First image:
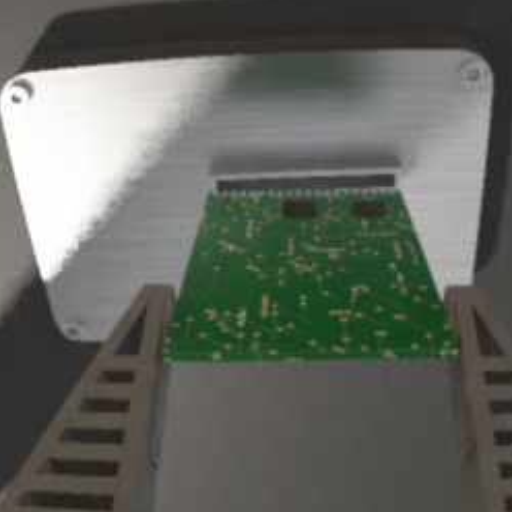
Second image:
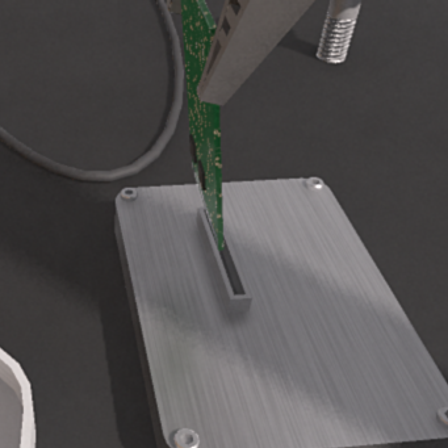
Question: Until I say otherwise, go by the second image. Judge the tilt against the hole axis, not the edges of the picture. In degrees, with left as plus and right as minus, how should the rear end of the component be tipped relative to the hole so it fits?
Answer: -9°

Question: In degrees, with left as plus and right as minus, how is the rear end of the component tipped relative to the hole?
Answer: +9°

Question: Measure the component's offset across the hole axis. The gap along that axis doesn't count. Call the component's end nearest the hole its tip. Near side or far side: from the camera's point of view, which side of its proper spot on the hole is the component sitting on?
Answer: Near side

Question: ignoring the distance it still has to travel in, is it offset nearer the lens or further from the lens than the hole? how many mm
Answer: nearer the lens, 3.4 mm

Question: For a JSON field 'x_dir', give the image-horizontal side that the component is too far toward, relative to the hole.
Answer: left

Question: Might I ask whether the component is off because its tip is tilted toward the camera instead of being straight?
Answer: No

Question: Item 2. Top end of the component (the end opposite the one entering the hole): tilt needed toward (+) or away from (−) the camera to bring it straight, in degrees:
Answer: -4°

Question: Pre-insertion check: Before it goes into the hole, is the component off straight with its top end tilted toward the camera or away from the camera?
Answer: Its top end is tilted 4° toward the camera.
